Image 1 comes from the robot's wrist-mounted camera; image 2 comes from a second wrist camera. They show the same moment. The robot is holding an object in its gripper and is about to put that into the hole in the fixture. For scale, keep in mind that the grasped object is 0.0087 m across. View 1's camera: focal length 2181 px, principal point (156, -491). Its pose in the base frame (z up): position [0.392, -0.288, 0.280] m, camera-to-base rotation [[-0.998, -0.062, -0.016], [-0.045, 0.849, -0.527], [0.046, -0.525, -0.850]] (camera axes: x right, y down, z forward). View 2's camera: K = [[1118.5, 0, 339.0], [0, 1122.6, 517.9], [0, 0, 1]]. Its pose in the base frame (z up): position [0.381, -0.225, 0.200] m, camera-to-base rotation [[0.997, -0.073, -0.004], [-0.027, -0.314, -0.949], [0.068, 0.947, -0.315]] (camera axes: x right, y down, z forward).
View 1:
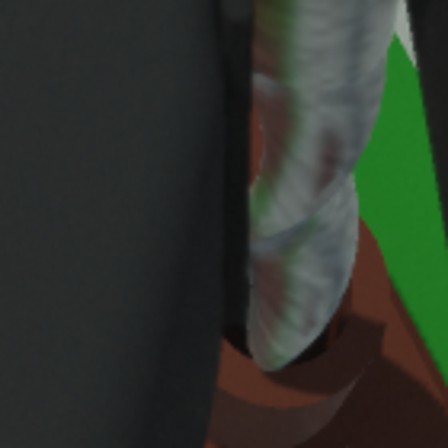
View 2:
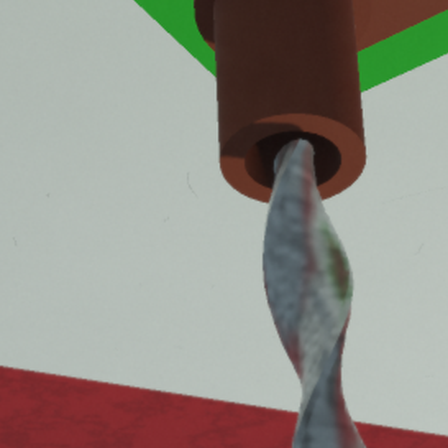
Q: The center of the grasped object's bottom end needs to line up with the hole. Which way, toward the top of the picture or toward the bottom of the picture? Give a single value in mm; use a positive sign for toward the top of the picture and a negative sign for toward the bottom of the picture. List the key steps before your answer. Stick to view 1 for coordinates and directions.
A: Leading end at (279, 306), hole at (279, 288)
Gap along the axis ≈ 0.8 mm
Pushed straight in, it lands at (277, 308)
Its miss has a component of 20.3 px toward the bottom of the picture
Scale that way ≈ 15.71 px/mm
Offset = 20.3 / 15.71 = 1.3 mm
So: 1.3

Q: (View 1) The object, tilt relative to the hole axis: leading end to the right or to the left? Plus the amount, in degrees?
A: right, 3°

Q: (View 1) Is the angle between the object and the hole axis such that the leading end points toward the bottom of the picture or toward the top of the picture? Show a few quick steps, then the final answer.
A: Leading end at (279, 306)
30 mm back along its center line: (301, 97)
If it were straight, that would be at (331, 187)
The difference has a component of 91.3 px toward the top of the picture
At about 18.33 px/mm, that's 91.3 / 18.33 = 5.0 mm
Its tail end leans asin(5.0 / 30) = 10° that way, so its leading end points toward the bottom of the picture
So: down
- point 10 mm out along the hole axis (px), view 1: (294, 253)
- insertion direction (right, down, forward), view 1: [-0.05, 0.53, 0.85]
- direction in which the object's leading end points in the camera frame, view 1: [0.00, 0.66, 0.75]
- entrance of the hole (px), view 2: (293, 162)
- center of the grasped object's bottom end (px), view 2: (293, 161)
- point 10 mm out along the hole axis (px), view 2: (298, 249)
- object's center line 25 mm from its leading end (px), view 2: (324, 405)
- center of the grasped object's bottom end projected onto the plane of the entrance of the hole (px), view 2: (293, 154)
